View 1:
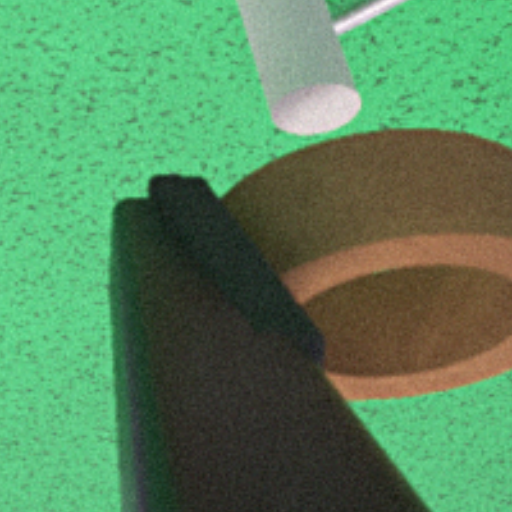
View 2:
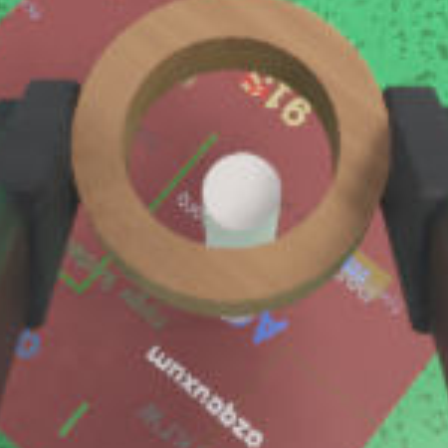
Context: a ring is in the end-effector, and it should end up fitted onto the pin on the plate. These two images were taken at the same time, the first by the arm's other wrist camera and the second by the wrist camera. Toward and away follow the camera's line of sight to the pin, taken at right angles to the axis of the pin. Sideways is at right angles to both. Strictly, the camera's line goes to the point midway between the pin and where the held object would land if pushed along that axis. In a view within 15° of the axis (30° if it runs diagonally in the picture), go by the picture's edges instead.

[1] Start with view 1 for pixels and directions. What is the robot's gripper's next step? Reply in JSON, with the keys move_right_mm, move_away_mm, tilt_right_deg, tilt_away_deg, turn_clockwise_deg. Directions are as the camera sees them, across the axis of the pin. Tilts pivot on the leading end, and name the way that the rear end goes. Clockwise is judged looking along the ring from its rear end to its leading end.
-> {"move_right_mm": -1.3, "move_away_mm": -0.1, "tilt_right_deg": 0, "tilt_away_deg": 0, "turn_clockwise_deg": 0}
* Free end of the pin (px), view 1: (315, 109)
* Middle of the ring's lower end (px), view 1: (367, 219)
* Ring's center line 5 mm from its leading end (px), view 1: (385, 272)
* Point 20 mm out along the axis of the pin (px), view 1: (381, 312)
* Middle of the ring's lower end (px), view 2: (231, 167)
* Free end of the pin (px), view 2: (242, 191)
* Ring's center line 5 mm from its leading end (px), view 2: (231, 153)
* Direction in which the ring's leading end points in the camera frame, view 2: [-0.03, 0.36, 0.93]
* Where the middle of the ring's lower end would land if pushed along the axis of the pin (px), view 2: (230, 195)
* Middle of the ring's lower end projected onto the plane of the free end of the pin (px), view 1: (330, 107)
